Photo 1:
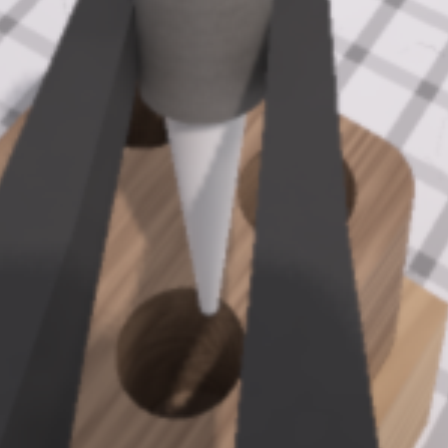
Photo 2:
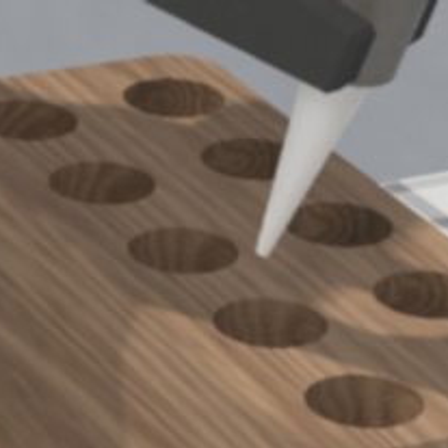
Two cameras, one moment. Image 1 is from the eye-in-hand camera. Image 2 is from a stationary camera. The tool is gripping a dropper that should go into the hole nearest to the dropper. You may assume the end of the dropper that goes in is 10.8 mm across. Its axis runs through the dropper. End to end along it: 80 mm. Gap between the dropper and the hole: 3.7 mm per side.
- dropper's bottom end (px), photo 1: (209, 307)
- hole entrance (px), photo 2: (270, 323)
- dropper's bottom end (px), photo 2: (262, 252)
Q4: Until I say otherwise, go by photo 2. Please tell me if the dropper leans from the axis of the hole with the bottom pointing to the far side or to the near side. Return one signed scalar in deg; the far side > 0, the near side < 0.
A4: 8
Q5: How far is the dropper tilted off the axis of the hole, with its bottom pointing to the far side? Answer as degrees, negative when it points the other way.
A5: 8
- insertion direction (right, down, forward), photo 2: [-0.04, 0.88, 0.48]
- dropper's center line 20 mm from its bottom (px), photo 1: (207, 190)
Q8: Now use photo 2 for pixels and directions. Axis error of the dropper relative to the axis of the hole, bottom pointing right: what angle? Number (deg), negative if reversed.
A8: -16
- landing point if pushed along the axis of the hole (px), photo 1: (212, 352)
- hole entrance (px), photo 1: (181, 351)
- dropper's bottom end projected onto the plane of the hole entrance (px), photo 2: (256, 332)
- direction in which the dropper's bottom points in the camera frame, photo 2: [-0.29, 0.75, 0.59]
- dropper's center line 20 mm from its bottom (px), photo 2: (306, 148)
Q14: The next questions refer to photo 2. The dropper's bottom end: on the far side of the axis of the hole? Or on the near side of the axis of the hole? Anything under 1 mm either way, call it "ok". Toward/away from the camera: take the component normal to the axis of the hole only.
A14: near side
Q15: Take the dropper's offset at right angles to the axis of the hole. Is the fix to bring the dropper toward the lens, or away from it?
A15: Away from the lens, 4 mm.
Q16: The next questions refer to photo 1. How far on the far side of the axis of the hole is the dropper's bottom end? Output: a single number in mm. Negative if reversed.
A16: -1
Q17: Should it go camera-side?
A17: No.
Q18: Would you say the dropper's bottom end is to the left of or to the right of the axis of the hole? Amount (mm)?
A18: right, 4 mm
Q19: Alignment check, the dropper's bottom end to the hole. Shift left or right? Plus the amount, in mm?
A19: left, 4 mm
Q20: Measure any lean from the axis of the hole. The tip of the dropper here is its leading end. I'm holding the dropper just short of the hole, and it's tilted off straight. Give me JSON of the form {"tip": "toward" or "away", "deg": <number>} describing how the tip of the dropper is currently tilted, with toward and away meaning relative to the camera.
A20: {"tip": "toward", "deg": 17}
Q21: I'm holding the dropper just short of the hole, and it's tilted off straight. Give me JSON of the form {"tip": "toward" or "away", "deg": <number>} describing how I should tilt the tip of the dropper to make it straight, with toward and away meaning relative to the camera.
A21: {"tip": "away", "deg": 17}
